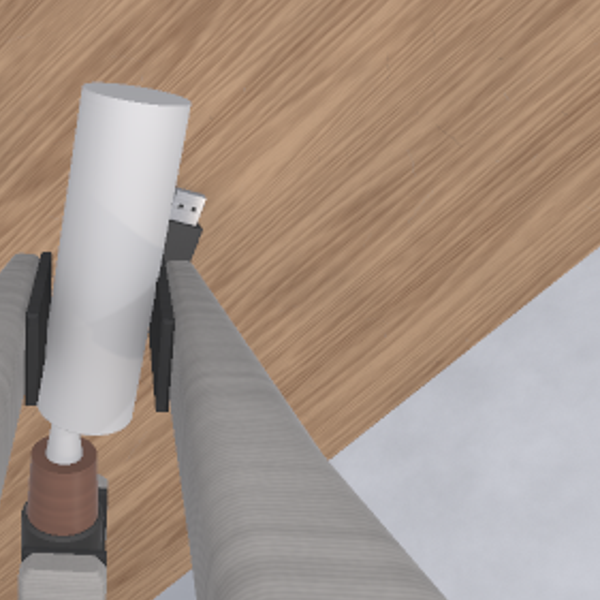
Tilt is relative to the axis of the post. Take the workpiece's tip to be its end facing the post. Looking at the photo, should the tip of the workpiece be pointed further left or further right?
It should be pointed further right.
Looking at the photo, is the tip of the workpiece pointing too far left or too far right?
It's pointing too far left.
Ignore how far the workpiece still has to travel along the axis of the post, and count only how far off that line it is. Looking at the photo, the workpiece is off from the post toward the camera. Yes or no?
Yes
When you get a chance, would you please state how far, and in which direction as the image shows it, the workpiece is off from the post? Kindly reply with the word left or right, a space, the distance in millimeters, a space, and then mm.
right 3 mm
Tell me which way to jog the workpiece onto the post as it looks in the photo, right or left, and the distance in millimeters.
Left, 3 millimeters
